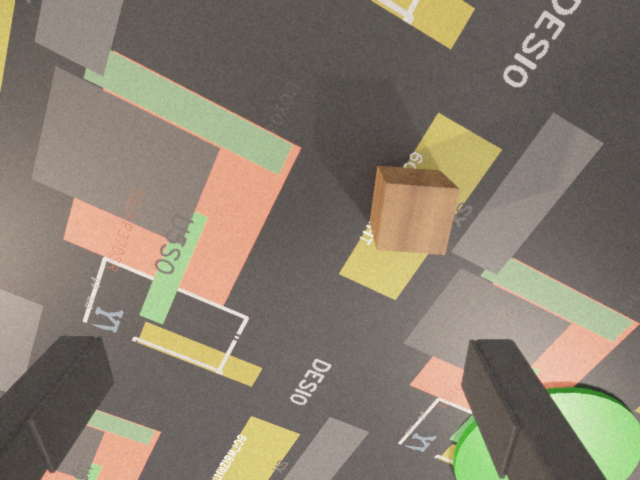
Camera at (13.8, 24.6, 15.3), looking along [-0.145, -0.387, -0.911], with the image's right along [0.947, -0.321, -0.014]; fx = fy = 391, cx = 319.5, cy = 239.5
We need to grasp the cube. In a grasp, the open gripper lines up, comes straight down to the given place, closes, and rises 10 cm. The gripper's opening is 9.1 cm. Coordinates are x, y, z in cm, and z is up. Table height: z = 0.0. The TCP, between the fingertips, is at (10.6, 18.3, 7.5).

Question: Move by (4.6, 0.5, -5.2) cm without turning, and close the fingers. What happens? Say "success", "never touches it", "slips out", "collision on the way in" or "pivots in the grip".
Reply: success
